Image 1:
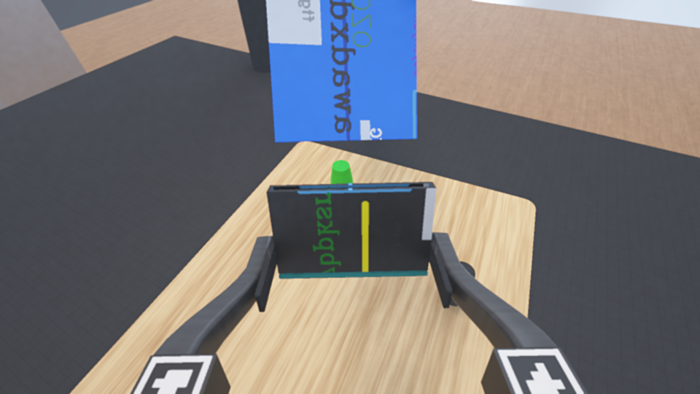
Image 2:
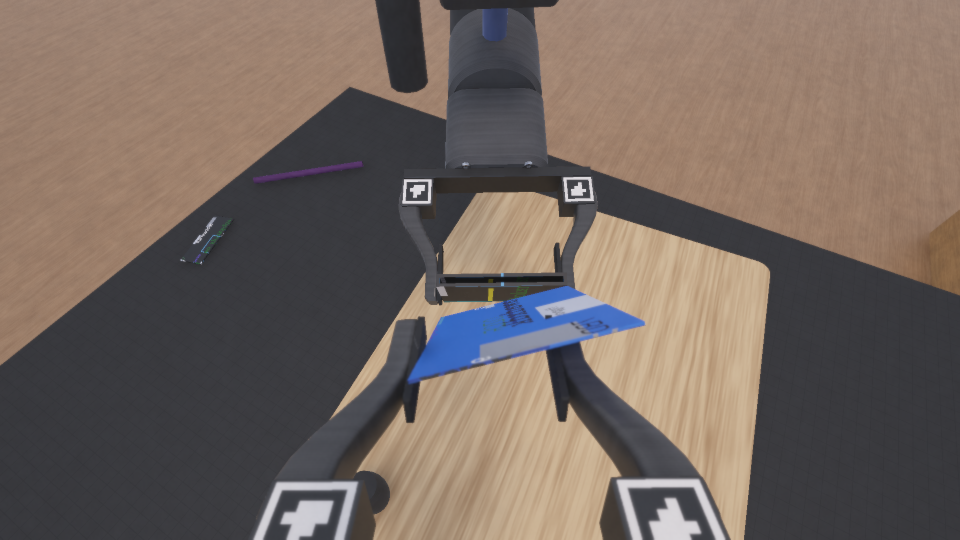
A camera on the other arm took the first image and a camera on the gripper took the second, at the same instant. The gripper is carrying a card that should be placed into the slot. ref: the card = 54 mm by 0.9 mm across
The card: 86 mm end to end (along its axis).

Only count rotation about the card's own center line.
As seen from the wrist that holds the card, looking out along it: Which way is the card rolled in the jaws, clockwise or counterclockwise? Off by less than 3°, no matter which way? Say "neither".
Counterclockwise

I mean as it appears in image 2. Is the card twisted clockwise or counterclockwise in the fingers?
Counterclockwise

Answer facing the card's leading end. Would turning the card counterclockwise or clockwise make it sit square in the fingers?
Counterclockwise

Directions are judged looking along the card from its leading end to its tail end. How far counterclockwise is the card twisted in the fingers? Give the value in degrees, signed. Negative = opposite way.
-13
